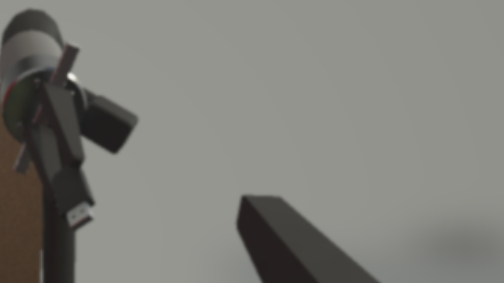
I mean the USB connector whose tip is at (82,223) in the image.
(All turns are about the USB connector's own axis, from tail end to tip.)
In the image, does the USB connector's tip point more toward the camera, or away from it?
Toward
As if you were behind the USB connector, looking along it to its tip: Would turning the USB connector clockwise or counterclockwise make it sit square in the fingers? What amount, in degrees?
Clockwise, 31 degrees
